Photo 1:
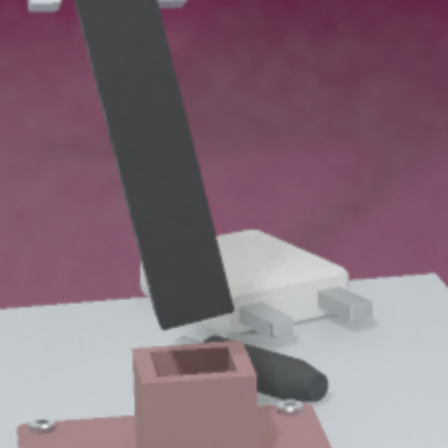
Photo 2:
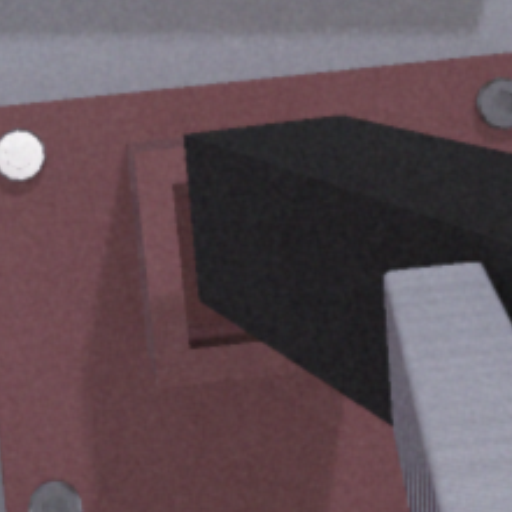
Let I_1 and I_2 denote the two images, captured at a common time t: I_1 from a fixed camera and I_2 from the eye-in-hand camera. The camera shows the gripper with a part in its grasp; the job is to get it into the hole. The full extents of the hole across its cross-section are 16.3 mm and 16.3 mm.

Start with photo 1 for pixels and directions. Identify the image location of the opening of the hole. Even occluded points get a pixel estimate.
(193, 361)
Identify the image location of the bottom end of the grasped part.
(194, 314)
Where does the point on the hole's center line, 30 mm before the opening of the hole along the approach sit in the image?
(187, 220)
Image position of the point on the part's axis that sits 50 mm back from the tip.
(134, 77)
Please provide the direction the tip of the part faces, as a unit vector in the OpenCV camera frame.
[0.24, 0.95, 0.18]
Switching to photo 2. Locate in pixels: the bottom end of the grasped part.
(268, 206)
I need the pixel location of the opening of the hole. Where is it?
(262, 257)
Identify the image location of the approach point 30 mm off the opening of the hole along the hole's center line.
(303, 295)
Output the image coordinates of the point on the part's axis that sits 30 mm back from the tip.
(391, 256)
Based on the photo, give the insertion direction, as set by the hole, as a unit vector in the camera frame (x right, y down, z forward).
[-0.03, 0.06, 1.00]
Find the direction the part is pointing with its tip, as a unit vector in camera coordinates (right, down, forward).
[-0.23, 0.00, 0.97]
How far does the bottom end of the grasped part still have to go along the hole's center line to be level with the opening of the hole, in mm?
12.1 mm
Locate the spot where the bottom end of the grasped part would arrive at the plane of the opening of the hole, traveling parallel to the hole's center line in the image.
(254, 196)
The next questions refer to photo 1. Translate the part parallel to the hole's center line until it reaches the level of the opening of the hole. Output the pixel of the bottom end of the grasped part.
(197, 370)
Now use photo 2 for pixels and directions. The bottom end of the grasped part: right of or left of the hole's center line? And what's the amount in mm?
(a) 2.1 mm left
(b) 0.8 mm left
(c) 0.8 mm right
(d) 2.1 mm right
b
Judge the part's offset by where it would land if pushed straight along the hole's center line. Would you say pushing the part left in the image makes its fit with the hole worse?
Yes
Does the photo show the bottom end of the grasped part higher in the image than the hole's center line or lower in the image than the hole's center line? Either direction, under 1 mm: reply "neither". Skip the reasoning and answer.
higher
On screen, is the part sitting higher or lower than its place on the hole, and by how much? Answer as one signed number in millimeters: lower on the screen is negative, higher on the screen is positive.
+6.0 mm
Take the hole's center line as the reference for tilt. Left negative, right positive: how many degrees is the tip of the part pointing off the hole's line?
-12°
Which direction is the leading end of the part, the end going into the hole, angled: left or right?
left
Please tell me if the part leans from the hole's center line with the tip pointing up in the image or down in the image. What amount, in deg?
up, 3 degrees
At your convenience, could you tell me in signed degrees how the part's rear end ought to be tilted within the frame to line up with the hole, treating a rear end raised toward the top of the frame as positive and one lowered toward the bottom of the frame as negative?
+3°
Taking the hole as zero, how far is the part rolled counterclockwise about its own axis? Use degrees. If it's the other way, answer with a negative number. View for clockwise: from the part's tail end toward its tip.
0
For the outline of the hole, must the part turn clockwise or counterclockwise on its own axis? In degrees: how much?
0 degrees
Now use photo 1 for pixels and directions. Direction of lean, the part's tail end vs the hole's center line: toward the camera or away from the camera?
away
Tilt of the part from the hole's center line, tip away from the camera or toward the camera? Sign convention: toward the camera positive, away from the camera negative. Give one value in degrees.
3
